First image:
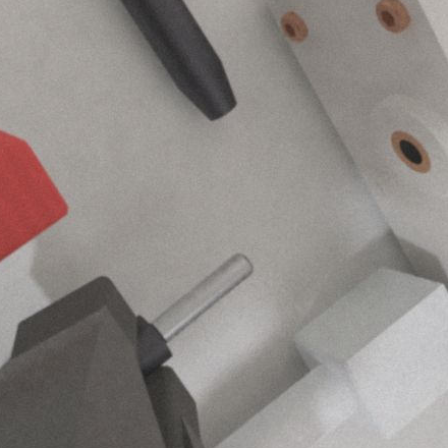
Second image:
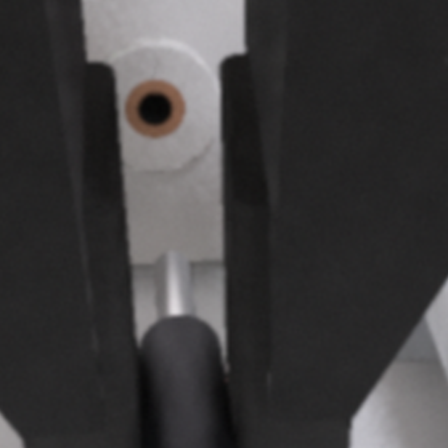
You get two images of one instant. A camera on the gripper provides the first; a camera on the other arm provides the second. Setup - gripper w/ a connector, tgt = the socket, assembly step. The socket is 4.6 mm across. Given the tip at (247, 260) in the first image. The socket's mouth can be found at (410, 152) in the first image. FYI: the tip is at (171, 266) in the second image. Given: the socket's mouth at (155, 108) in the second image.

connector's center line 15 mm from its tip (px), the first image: (171, 322)
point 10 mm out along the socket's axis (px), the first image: (361, 192)
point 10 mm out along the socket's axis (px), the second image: (156, 135)
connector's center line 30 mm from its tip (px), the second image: (187, 426)
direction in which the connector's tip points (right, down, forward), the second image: [-0.03, -0.22, 0.97]
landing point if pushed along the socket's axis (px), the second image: (166, 173)
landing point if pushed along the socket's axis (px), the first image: (378, 153)
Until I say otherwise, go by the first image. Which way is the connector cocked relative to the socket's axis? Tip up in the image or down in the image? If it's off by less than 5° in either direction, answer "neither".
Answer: neither
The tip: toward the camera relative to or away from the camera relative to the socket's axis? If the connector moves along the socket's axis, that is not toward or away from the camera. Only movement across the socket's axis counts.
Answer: away
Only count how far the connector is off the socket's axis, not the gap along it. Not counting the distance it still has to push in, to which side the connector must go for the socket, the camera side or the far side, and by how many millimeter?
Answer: To the camera side, 8.2 mm.
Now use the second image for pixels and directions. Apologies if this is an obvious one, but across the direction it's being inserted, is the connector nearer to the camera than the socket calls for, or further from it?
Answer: further
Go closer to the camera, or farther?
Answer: Closer.
